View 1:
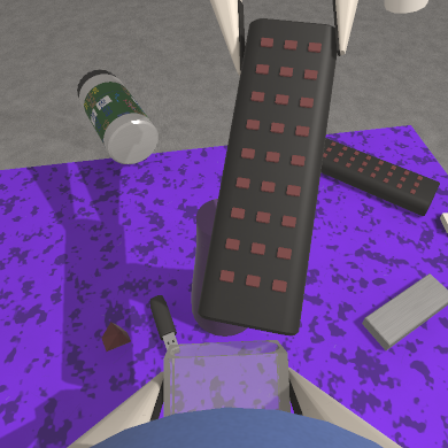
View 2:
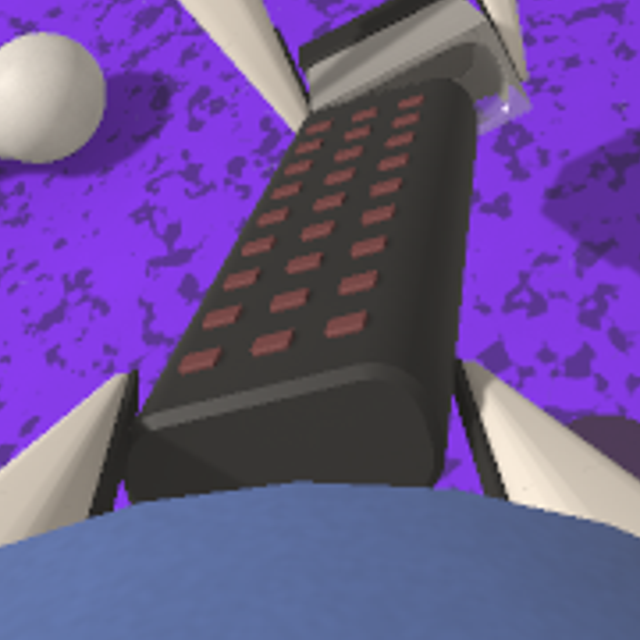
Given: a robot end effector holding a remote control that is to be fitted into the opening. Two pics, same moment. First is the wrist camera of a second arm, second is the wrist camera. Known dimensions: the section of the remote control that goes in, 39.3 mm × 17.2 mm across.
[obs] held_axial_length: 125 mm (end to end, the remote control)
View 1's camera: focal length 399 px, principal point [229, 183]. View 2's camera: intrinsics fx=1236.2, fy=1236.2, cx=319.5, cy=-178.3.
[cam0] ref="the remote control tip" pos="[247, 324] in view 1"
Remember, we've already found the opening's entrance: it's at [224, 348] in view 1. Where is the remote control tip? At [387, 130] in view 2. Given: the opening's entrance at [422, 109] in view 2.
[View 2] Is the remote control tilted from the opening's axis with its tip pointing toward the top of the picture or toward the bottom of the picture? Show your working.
Tip at [387, 130]
50 mm back along its center line: [358, 218]
If it were straight, that would be at [411, 197]
The difference has a component of 22.9 px toward the bottom of the picture
At about 5.72 px/mm, that's 22.9 / 5.72 = 4.0 mm
Its back end leans asin(4.0 / 50) = 5° that way, so its tip points toward the top of the picture
=> Up
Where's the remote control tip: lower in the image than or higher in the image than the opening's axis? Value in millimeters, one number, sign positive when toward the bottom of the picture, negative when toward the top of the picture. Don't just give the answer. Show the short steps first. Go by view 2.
Tip at [387, 130], opening at [422, 109]
Gap along the axis ≈ 8.8 mm
Pushed straight in, it lands at [384, 121]
Its miss has a component of 11.5 px toward the bottom of the picture
Scale that way ≈ 4.5 px/mm
Offset = 11.5 / 4.5 = 2.6 mm
=> 2.6
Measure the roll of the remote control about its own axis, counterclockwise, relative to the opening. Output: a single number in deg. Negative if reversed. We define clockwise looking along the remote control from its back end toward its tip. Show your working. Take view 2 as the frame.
Across its tip, its midline runs from [307, 152] to [469, 108]
Matched to the opening, that would run from [313, 164] to [464, 95]
So it's rolled about 9° clockwise
=> -9
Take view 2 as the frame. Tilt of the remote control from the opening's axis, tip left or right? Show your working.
Tip at [387, 130]
50 mm back along its center line: [358, 218]
If it were straight, that would be at [411, 197]
The difference has a component of 53.0 px left
At about 5.69 px/mm, that's 53.0 / 5.69 = 9.3 mm
Its back end leans asin(9.3 / 50) = 11° that way, so its tip points right
=> Right
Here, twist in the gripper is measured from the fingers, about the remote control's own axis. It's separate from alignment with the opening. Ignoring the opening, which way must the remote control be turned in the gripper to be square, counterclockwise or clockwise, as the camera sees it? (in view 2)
It must be turned clockwise in the gripper.
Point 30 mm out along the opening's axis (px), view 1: [222, 269]
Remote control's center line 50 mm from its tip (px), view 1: [267, 197]
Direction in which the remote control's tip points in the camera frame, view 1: [-0.17, 0.97, -0.17]
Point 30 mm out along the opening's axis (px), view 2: [439, 142]
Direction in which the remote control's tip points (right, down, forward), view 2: [0.16, -0.06, 0.99]
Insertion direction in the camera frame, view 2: [-0.03, 0.02, 1.00]
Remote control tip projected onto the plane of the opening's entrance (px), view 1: [248, 348]
